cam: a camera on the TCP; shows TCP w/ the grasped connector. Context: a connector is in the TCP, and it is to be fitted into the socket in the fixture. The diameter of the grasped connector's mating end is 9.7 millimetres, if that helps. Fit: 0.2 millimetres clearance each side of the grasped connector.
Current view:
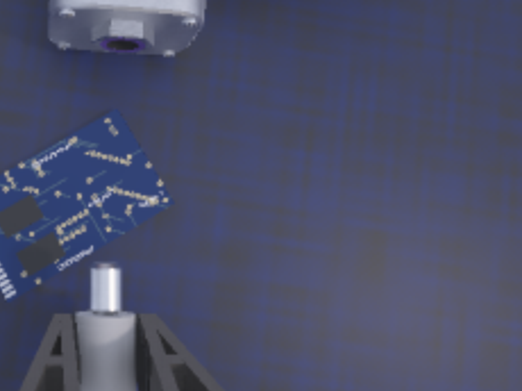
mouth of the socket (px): [122, 45]
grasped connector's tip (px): [105, 262]
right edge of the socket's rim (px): [139, 46]
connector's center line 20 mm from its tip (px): [105, 336]
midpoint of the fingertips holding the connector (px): [104, 338]
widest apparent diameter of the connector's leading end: 24 px
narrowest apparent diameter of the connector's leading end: 1 px
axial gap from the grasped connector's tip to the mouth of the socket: 65 mm
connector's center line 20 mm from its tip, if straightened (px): [101, 336]
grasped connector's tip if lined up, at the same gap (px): [111, 263]

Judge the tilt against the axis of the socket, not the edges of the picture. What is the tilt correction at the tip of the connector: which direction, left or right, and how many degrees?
Right, 3.3°

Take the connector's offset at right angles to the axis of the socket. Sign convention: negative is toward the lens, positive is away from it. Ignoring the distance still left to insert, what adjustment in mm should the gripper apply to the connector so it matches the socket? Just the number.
3

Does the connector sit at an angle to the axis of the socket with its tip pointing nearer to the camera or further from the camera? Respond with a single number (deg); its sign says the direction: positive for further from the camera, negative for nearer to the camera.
-1.8
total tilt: 3.8°
